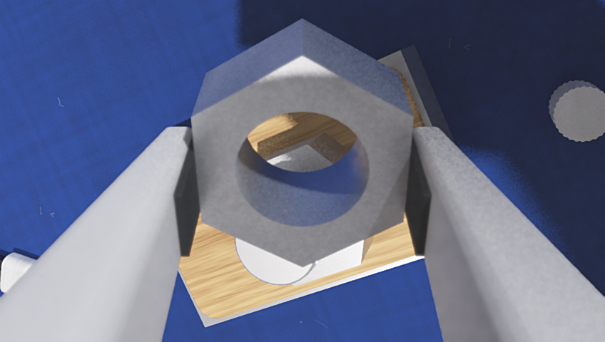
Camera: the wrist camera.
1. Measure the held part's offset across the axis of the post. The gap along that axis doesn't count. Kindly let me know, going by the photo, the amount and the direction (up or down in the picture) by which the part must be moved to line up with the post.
Down, 36 mm

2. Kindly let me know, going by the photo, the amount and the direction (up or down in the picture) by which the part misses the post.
Up, 36 mm

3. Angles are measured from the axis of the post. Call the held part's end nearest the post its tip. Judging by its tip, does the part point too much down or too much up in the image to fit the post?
up

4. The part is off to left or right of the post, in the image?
Right

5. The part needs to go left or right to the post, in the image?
Left

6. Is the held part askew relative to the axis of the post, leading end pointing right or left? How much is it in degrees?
16° left
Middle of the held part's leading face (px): (302, 122)
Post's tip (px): (274, 245)
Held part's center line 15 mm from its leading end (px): (302, 157)
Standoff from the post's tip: 22 mm
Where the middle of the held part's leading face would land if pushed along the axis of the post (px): (327, 107)
